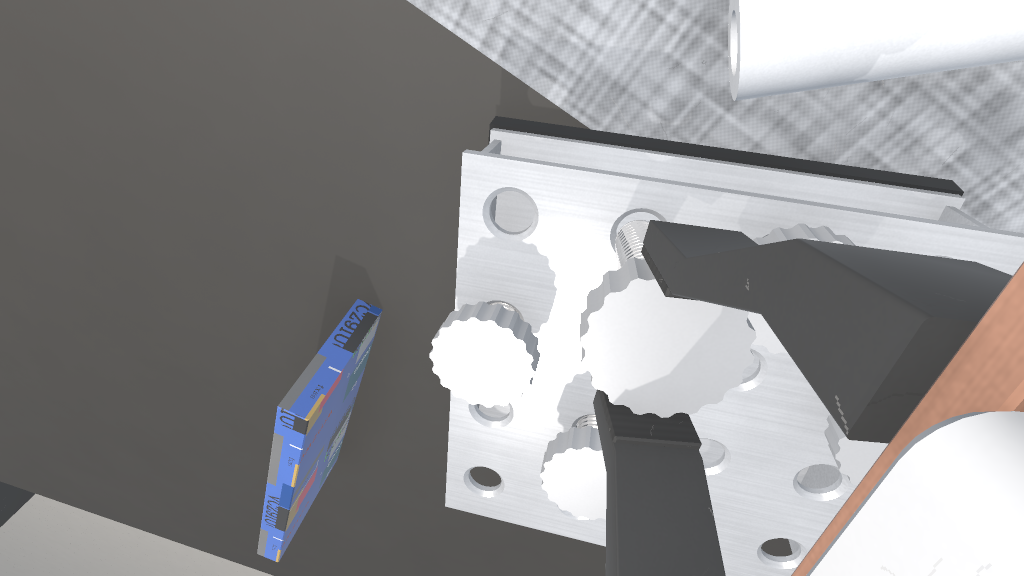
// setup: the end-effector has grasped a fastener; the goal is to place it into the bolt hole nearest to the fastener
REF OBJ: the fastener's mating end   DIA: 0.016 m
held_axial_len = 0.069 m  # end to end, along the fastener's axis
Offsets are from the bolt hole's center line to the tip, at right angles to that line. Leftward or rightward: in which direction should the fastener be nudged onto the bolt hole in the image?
Rightward

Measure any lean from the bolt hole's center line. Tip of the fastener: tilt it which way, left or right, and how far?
5° to the right

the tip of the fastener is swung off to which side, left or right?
left

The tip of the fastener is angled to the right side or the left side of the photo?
It is angled to the left side.
